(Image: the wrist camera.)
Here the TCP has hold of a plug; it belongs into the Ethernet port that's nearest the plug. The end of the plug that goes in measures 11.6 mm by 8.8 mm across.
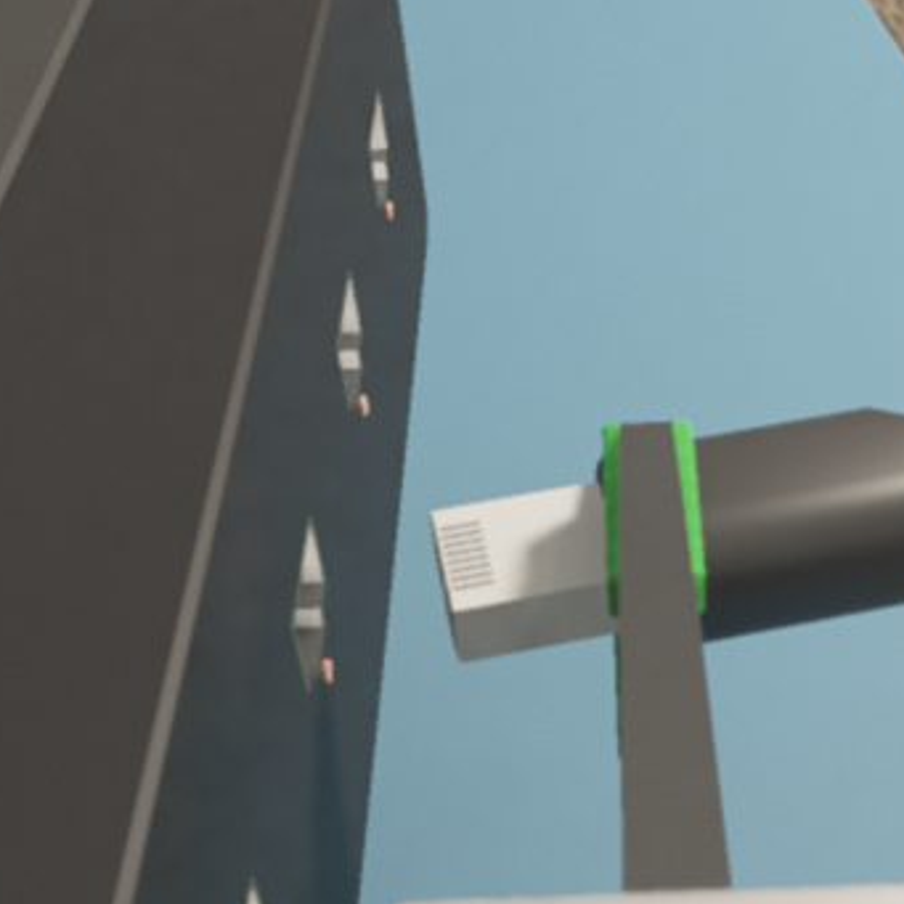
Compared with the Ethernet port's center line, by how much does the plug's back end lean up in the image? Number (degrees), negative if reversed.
+8
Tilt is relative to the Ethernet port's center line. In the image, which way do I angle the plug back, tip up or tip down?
Tip up
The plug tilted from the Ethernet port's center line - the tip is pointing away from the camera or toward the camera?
toward
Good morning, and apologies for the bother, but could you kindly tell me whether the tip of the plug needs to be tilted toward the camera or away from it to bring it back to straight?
Away
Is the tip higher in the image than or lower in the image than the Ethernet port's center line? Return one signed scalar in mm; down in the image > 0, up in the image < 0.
-0.8
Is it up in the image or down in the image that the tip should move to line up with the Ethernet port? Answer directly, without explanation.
down
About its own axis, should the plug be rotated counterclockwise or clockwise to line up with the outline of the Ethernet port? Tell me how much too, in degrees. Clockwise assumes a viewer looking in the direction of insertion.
clockwise, 2°
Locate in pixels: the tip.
[443, 587]
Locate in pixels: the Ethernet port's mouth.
[308, 603]
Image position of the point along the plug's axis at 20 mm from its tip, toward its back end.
[674, 544]
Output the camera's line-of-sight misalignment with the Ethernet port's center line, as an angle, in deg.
79°
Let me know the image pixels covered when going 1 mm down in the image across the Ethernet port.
11.9
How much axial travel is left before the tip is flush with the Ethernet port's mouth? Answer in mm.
11.5 mm
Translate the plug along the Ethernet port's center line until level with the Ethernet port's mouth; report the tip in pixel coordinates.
[308, 593]
